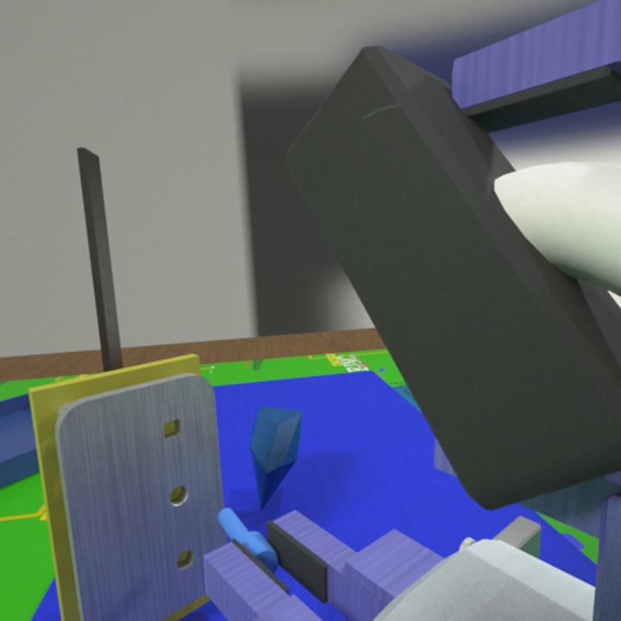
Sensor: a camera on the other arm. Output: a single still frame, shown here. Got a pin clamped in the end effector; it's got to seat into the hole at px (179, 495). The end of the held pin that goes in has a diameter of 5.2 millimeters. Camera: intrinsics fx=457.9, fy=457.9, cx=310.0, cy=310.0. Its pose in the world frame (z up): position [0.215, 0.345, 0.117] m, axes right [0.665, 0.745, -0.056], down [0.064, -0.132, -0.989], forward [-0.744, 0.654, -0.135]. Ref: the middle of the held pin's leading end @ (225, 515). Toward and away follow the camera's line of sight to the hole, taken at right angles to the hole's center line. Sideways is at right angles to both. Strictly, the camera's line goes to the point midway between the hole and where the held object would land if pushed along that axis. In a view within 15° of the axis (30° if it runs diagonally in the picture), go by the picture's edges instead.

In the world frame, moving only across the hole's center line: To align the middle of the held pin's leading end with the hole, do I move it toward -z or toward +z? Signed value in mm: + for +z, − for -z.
8.0
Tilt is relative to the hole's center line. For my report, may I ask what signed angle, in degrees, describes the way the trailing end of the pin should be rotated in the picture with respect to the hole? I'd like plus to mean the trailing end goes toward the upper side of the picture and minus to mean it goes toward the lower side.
+9°
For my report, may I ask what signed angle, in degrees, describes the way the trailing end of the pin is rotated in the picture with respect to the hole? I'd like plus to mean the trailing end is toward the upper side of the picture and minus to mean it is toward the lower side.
-9°
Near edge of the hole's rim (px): (173, 491)
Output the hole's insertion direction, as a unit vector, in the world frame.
[-1.00, 0.00, 0.00]
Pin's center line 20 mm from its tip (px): (249, 549)
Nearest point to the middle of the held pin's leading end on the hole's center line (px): (191, 506)
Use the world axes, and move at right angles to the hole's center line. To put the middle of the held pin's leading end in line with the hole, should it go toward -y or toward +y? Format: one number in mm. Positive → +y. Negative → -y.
-10.8
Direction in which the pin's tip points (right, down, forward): [-0.50, -0.09, 0.86]
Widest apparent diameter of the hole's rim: 20 px
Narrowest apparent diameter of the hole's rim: 15 px
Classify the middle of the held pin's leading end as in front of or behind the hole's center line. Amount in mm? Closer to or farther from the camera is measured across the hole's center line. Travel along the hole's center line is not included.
Behind, 13.0 mm
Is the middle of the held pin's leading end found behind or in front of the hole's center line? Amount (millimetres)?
Behind, 13.0 mm
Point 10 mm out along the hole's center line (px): (194, 508)
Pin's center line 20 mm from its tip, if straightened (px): (262, 543)
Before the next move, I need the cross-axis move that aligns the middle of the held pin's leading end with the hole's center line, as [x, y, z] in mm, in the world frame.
[0.0, -10.8, 8.0]
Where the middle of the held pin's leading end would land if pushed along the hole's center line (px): (211, 505)
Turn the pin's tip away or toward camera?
toward
